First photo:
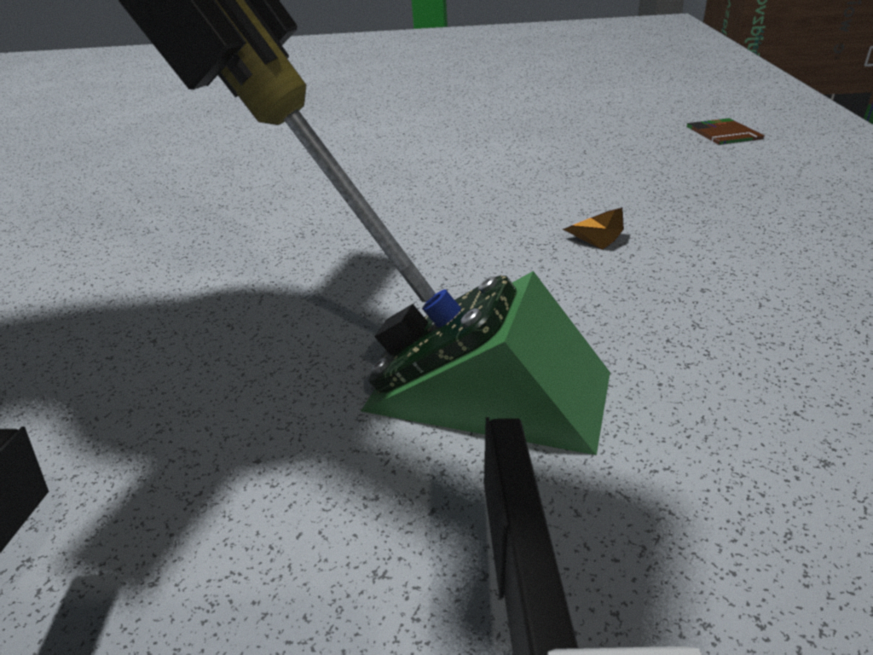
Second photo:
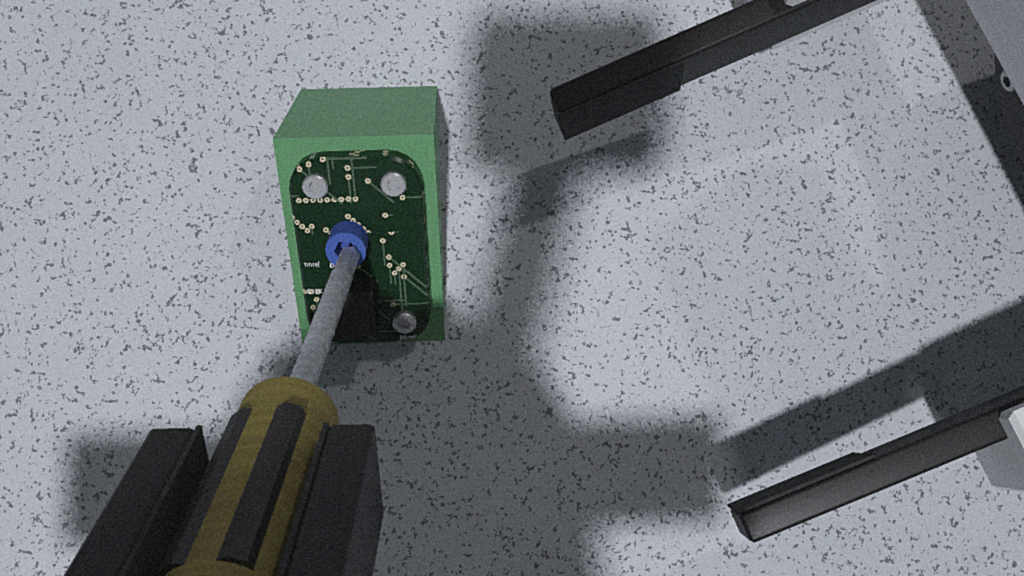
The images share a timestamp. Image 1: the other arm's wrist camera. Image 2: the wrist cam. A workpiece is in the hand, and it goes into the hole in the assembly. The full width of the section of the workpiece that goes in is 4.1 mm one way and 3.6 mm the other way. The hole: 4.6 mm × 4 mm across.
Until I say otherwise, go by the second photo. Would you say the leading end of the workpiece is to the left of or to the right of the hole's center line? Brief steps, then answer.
Tip at x=349, y=254, hole at x=345, y=251
Gap along the axis ≈ 1.1 mm
Pushed straight in, it lands at x=350, y=252
Its miss has a component of 4.9 px right
Scale that way ≈ 5.15 px/mm
Offset = 4.9 / 5.15 = 1.0 mm
Final answer: Right
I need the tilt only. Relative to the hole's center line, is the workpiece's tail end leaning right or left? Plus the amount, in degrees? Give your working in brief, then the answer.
Tip at x=349, y=254
50 mm back along its center line: x=298, y=393
If it were straight, that would be at x=313, y=401
The difference has a component of 16.2 px left
At about 6.94 px/mm, that's 16.2 / 6.94 = 2.3 mm
Its tail end leans asin(2.3 / 50) = 3° that way, so its tip points right
Final answer: Left, 3°
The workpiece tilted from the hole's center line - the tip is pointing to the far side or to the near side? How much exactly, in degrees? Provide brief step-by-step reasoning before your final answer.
Tip at x=349, y=254
50 mm back along its center line: x=298, y=393
If it were straight, that would be at x=313, y=401
The difference has a component of 3.8 px to the near side
At about 5.6 px/mm, that's 3.8 / 5.6 = 0.7 mm
Its tail end leans asin(0.7 / 50) = 1° that way, so its tip points to the far side
Final answer: Far side, 1°
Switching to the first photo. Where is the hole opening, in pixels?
x=434, y=299
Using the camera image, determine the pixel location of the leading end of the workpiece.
x=429, y=298
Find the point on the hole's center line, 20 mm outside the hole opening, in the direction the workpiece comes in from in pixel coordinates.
x=382, y=237
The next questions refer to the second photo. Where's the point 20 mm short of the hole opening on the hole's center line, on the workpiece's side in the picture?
x=333, y=299
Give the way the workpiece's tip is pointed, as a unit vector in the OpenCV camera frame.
[-0.02, -0.45, 0.89]
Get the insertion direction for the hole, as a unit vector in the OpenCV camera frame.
[-0.06, -0.47, 0.88]
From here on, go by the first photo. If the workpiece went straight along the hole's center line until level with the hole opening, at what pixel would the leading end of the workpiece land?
x=432, y=301
